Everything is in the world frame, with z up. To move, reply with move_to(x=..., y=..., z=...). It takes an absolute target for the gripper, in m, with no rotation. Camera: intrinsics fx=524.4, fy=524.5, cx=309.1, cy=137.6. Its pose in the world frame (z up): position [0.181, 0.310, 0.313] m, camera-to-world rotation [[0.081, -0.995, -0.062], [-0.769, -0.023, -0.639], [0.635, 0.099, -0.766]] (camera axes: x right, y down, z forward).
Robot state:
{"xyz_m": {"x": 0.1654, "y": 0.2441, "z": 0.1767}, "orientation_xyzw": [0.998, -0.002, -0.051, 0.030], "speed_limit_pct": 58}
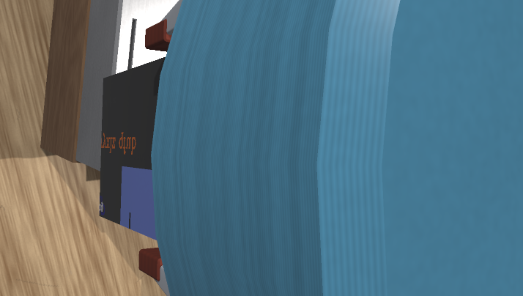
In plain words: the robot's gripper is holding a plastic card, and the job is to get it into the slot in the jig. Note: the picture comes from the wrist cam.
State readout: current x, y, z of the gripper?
{"x": 0.1654, "y": 0.2441, "z": 0.1767}
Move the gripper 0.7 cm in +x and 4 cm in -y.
move_to(x=0.1724, y=0.2041, z=0.1767)
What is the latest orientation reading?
[0.998, -0.002, -0.051, 0.030]
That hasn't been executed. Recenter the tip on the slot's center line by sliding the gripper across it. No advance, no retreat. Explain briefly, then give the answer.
Now at {"x": 0.1654, "y": 0.2441, "z": 0.1767}
Move by {"x": 0.0250, "y": -0.0110, "z": 0.0000}
x: 0.1654 + 0.0250 = 0.1904
y: 0.2441 - 0.0110 = 0.2331
z: 0.1767 + 0.0000 = 0.1767
=> move_to(x=0.1904, y=0.2331, z=0.1767)
